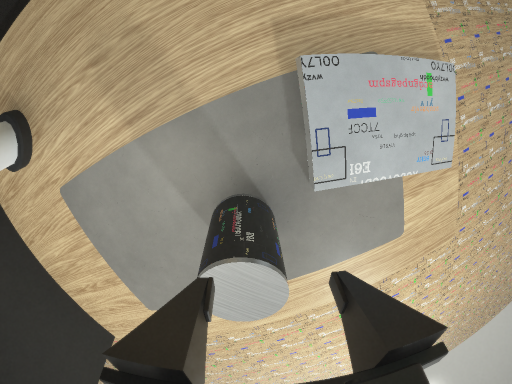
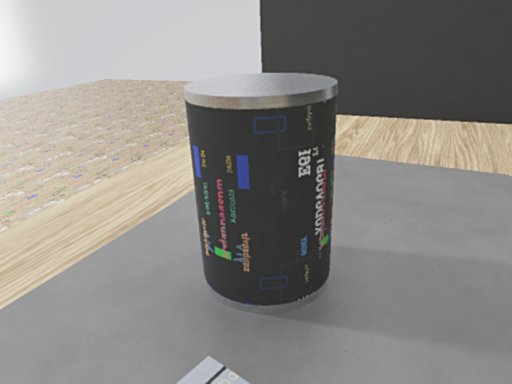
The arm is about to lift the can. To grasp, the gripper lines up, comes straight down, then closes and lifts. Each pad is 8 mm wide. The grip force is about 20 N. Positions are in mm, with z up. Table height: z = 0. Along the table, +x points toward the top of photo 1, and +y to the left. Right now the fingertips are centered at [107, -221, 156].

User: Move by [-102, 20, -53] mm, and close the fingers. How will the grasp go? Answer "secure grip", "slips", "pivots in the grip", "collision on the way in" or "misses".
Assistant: slips

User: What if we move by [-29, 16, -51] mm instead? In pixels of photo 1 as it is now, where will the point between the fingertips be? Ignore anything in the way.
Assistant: [241, 257]

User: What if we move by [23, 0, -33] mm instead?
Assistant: [268, 203]
